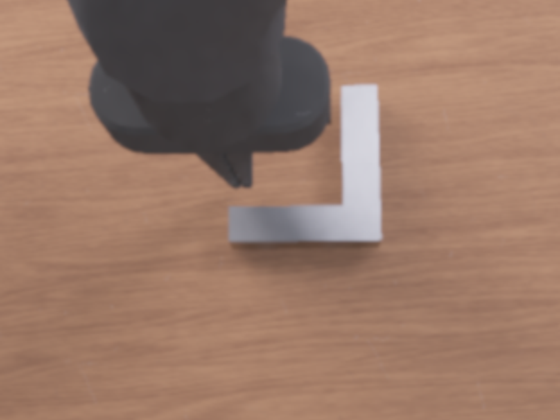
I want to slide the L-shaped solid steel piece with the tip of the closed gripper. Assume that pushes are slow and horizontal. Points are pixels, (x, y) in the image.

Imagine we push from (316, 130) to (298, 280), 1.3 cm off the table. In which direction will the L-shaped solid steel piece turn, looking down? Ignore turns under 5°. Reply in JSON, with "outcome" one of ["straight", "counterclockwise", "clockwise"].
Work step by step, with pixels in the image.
In the image, it goes mostly down.
The center of mass is at (330, 191).
The push's line passes left of the center of mass.
Pushing down, left of the center of mass, turns it counterclockwise.
Answer: {"outcome": "counterclockwise"}
